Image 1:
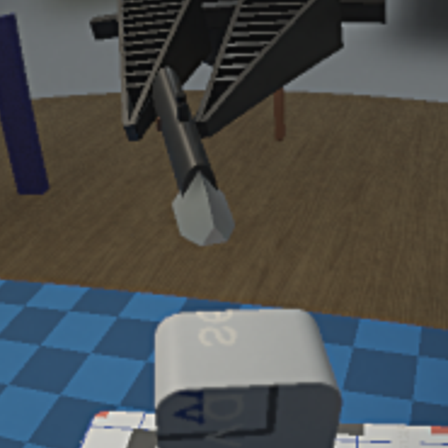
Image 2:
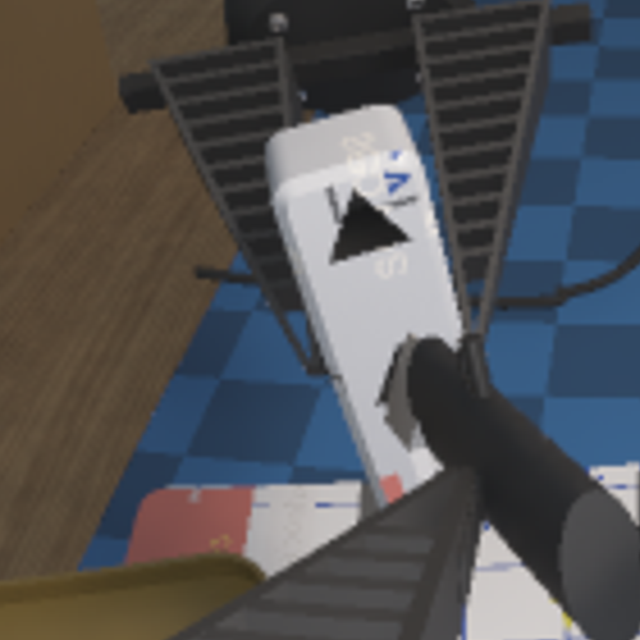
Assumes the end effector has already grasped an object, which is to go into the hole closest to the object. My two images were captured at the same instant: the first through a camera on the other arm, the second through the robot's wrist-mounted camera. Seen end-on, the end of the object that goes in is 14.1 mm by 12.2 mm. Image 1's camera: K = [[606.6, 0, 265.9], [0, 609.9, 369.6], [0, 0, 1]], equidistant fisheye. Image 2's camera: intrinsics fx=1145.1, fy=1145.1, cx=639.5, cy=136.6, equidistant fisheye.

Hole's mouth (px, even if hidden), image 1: [230, 364]
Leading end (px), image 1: [214, 238]
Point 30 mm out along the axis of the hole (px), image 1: [218, 278]
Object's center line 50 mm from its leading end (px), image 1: [176, 123]
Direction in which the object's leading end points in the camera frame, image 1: [0.28, 0.82, -0.50]
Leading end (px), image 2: [408, 365]
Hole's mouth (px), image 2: [364, 231]
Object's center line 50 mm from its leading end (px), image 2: [537, 504]
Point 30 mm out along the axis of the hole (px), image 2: [395, 328]
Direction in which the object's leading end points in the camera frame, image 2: [-0.47, -0.14, 0.87]
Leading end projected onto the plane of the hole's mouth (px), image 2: [361, 217]
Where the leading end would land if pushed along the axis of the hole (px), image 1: [230, 351]
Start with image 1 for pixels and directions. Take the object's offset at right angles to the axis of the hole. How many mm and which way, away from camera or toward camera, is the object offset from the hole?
3.1 mm toward the camera.
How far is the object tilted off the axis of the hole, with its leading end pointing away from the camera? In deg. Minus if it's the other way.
18.0
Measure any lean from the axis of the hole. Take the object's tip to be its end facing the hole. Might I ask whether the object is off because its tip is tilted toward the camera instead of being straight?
No
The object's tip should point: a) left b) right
a
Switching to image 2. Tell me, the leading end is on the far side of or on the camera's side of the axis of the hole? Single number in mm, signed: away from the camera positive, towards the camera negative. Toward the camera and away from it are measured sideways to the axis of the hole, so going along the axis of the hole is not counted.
-3.1
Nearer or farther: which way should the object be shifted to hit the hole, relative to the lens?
Farther
